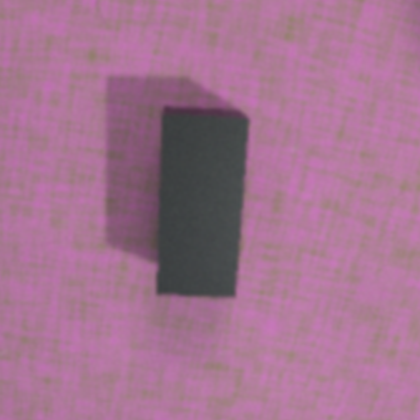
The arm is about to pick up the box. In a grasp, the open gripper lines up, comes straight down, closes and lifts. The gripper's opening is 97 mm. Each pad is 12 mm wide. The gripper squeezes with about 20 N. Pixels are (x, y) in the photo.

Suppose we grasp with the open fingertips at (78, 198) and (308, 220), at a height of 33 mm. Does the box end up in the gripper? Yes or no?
Yes
